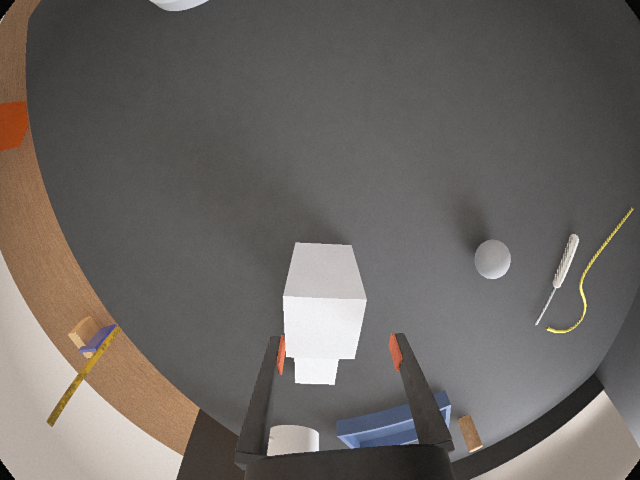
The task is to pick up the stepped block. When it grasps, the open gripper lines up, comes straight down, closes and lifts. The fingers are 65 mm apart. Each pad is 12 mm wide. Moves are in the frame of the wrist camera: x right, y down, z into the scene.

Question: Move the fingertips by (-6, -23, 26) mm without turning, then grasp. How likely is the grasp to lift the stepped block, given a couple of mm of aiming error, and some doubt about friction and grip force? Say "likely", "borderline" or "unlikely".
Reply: likely

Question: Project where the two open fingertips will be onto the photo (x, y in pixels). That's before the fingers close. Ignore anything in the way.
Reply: (280, 296) and (373, 295)
